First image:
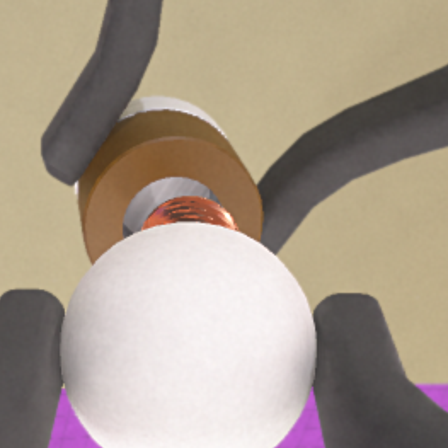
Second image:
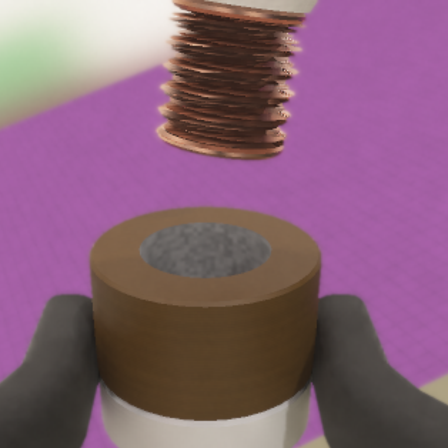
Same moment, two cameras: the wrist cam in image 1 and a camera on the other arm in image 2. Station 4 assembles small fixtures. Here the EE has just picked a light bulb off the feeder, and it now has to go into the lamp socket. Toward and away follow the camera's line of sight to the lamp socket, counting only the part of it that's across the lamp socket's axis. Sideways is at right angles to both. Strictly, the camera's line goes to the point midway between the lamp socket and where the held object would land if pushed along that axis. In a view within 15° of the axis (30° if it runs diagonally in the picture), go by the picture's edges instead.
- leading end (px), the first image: x=189, y=242
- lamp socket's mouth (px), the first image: x=174, y=227
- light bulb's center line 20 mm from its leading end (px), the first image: x=188, y=307
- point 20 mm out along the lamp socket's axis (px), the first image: x=195, y=283
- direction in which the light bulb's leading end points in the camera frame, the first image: [0.02, -0.51, 0.86]
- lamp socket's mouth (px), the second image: x=205, y=248
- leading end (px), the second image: x=219, y=144
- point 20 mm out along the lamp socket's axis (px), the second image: x=205, y=72
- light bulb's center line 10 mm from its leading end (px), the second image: x=233, y=45
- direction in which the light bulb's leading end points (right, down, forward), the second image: [-0.13, 0.89, 0.43]
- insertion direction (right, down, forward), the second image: [0.00, 0.85, 0.52]
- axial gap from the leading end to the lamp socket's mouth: 1.32 cm
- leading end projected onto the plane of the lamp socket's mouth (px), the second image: x=218, y=258
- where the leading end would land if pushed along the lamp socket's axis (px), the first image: x=175, y=207
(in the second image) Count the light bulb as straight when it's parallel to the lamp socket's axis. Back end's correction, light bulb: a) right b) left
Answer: b
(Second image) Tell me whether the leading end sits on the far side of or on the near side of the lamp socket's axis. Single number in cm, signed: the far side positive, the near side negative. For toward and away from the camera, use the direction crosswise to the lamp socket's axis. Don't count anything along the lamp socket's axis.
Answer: -0.26
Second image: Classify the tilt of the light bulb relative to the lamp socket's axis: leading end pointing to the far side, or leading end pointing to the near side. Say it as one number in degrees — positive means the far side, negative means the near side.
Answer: -5
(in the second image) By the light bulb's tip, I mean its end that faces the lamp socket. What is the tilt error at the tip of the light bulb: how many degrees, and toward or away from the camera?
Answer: 5° toward the camera
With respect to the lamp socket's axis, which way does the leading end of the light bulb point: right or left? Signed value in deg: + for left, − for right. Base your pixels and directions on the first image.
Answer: -9
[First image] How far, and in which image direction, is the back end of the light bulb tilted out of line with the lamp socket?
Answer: 9° to the left
